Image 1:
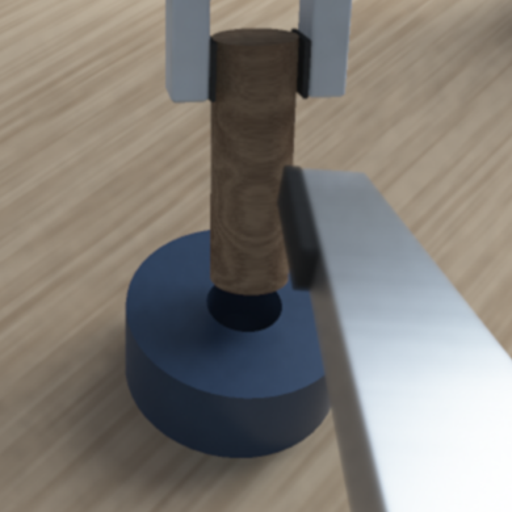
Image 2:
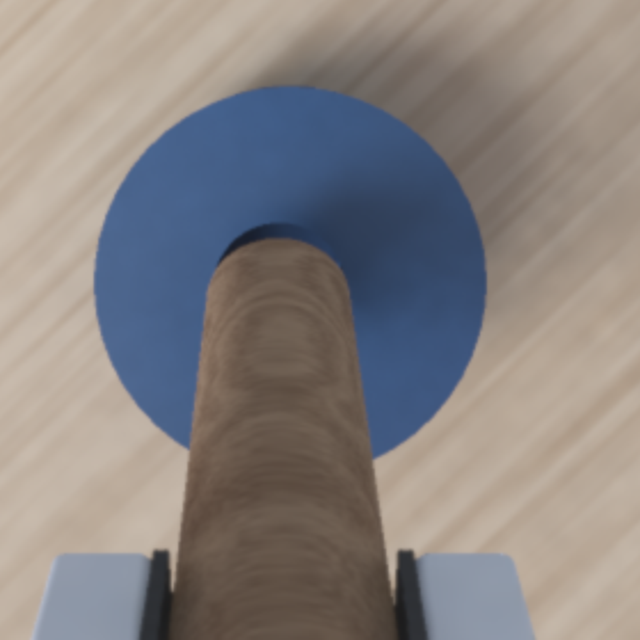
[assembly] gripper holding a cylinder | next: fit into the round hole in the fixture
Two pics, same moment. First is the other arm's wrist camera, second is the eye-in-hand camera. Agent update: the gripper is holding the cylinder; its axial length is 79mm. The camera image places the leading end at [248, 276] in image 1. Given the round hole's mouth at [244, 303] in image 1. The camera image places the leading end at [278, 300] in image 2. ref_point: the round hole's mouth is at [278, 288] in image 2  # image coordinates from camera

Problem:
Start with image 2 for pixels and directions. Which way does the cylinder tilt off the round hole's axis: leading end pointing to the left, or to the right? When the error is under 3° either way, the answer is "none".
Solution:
none

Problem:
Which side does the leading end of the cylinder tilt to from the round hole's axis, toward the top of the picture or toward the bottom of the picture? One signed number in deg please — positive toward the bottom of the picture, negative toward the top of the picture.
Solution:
-20

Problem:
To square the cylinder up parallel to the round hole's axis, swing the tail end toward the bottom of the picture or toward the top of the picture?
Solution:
up
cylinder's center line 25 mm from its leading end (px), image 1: [250, 206]
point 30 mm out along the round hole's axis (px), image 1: [253, 239]
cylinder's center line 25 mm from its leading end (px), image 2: [279, 394]
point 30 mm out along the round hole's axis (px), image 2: [277, 331]
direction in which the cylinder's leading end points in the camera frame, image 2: [-0.01, -0.36, 0.93]
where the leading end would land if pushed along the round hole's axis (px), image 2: [278, 283]
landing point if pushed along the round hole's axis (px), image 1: [244, 305]

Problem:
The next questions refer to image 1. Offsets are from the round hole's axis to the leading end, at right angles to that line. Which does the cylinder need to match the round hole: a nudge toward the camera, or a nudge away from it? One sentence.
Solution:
It needs a nudge away from the camera.

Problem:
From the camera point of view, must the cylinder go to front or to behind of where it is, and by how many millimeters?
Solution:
To behind, 1.0 mm

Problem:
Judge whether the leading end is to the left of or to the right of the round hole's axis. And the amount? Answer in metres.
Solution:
0.0003 m right
